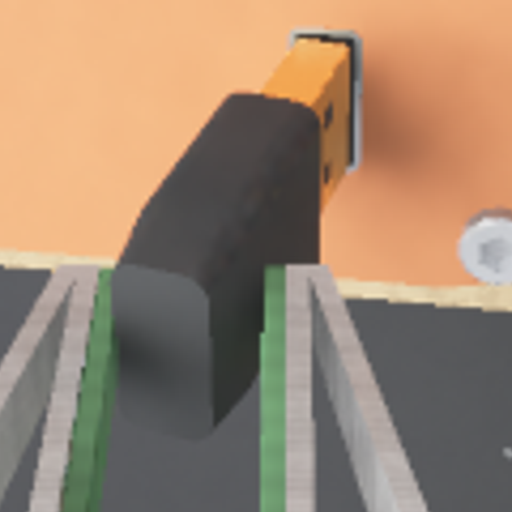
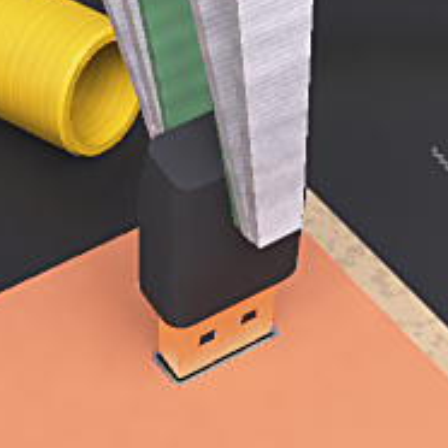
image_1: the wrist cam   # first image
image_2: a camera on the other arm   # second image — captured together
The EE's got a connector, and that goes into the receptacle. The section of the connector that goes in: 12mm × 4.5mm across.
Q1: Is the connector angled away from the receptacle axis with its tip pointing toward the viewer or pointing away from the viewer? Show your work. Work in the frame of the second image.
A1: If it were straight, the connector would be seen about 43° from end-on
It's seen about 33° from end-on
Its rear end leans 43 - 33 = 10° toward the viewer, so its tip points away from the viewer
=> away

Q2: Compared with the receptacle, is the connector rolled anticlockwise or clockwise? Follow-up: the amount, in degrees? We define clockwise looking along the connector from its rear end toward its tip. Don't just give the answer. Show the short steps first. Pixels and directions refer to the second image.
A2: Across its tip, its midline runs from (168, 364) to (260, 317)
Matched to the receptacle, that would run from (168, 364) to (260, 317)
So it's rolled about 0°
=> 0°

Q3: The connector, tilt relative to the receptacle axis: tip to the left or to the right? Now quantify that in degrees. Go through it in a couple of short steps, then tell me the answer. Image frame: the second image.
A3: Tip at (215, 341)
20 mm back along its center line: (221, 230)
If it were straight, that would be at (199, 205)
The difference has a component of 18.6 px to the right
At about 10.11 px/mm, that's 18.6 / 10.11 = 1.8 mm
Its rear end leans asin(1.8 / 20) = 5° that way, so its tip points to the left
=> 5° left
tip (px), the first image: (323, 104)
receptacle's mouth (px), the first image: (324, 101)
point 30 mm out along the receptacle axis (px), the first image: (268, 328)
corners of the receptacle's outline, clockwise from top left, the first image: (294, 32), (356, 36), (353, 167), (294, 162)
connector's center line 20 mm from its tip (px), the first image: (236, 239)
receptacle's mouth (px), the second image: (215, 344)
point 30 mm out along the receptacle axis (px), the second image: (191, 130)
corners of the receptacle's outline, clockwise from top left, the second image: (154, 355), (250, 306), (275, 333), (178, 383)
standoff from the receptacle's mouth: 0.6 mm
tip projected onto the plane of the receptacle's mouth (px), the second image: (215, 344)
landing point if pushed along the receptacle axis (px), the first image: (324, 101)

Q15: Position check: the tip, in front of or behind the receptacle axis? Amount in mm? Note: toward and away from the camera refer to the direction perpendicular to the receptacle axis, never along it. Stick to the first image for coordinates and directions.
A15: 0.0 mm
